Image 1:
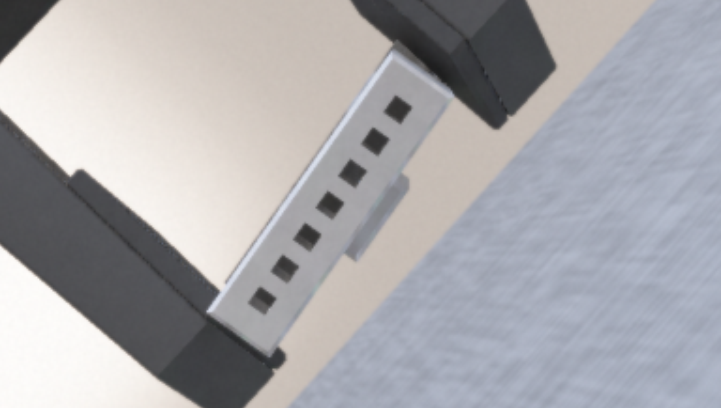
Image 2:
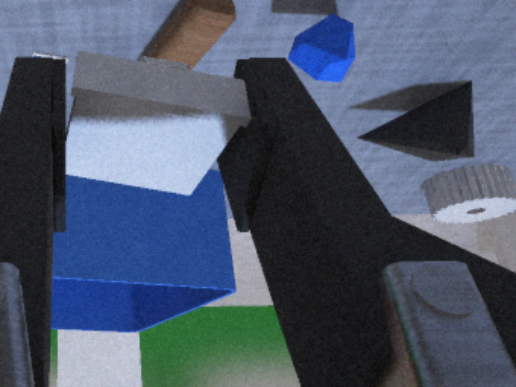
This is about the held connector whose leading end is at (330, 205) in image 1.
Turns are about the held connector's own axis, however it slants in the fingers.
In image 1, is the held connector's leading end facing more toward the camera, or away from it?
Toward

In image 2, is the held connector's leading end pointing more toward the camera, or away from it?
Away

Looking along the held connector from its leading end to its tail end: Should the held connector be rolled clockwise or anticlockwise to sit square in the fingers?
Clockwise

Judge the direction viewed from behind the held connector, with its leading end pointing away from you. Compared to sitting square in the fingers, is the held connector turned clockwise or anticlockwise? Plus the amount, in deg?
Clockwise, 7.6°
